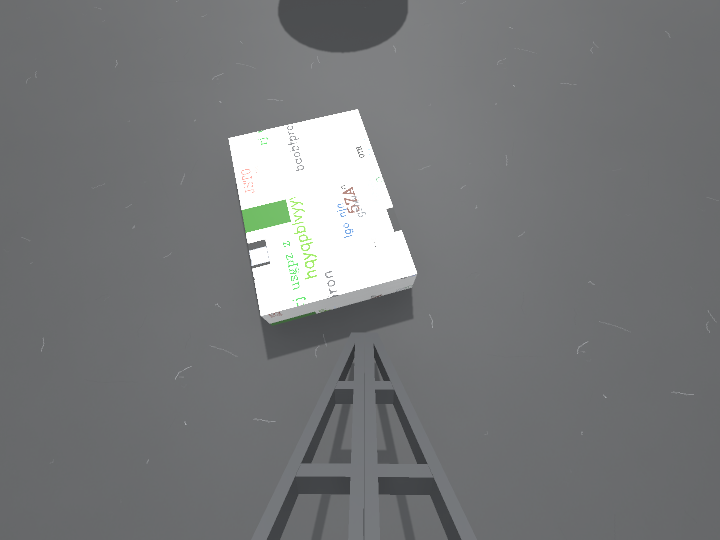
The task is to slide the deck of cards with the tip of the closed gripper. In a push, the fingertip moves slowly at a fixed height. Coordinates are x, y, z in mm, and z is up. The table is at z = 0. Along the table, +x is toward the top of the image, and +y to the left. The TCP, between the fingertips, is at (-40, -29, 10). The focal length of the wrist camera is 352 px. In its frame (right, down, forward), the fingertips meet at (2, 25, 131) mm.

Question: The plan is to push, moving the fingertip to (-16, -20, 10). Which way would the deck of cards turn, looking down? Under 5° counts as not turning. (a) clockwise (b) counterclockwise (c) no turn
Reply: c
